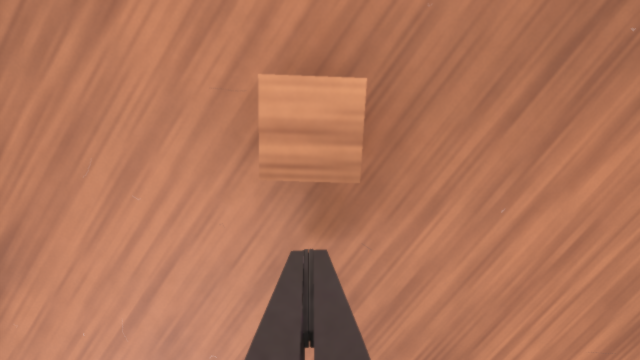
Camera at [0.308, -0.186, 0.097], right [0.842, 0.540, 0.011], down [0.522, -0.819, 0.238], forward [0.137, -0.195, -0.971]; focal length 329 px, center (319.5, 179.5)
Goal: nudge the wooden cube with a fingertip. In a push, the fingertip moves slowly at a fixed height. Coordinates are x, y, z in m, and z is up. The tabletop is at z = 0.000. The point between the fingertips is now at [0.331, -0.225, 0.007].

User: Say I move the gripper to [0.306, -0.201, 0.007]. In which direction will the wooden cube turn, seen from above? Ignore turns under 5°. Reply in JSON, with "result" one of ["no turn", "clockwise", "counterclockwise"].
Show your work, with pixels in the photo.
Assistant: The push goes from [309, 256] to [277, 144].
In the photo, it goes mostly up.
The center of mass is at [311, 126].
The push's line passes left of the center of mass.
Pushing up, left of the center of mass, turns it clockwise.
Answer: {"result": "clockwise"}

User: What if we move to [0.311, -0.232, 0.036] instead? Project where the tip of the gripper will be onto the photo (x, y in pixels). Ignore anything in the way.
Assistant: [207, 294]
